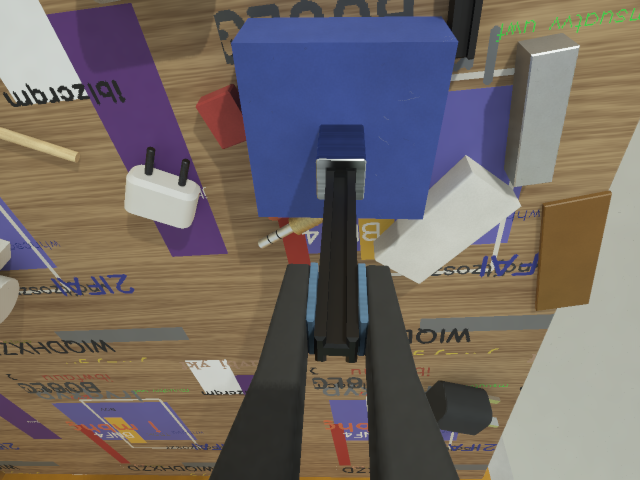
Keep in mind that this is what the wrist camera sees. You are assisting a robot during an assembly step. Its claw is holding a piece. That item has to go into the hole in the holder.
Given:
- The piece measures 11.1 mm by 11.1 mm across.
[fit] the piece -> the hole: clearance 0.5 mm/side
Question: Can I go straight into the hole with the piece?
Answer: Yes. It's lined up and straight, so slide it straight in.
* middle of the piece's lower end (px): (340, 181)
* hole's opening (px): (340, 180)
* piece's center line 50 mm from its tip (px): (338, 273)

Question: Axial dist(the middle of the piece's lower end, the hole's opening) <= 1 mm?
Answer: yes
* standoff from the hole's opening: 0.2 mm
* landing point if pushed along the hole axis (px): (340, 181)
